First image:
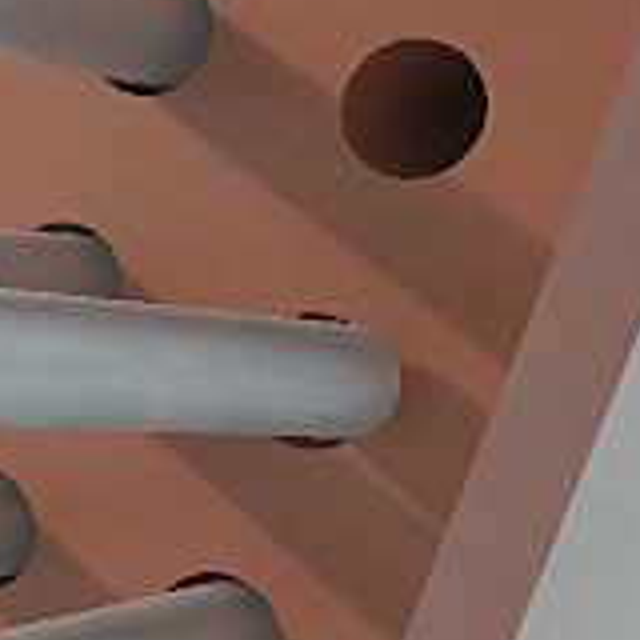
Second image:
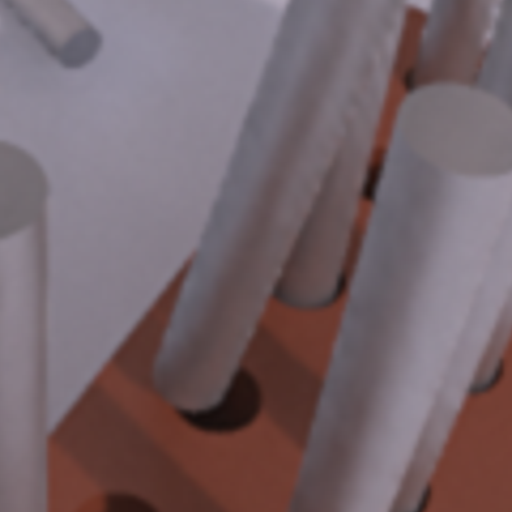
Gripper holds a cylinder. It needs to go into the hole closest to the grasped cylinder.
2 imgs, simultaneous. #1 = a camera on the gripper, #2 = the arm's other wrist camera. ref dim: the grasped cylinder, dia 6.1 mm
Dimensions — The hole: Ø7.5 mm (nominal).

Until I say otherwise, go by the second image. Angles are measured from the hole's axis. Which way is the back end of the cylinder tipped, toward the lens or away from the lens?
Toward the lens

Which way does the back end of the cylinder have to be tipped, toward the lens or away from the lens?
Away from the lens

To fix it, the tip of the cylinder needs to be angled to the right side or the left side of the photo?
It needs to be angled to the right side.

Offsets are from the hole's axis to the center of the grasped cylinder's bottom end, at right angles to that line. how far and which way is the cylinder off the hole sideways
2.4 mm left
